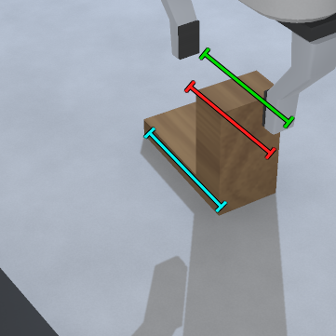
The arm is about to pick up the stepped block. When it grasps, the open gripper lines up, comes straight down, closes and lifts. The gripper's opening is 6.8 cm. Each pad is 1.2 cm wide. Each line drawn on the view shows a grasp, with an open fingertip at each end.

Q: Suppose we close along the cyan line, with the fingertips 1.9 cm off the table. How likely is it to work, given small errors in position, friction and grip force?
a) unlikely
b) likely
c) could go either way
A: a
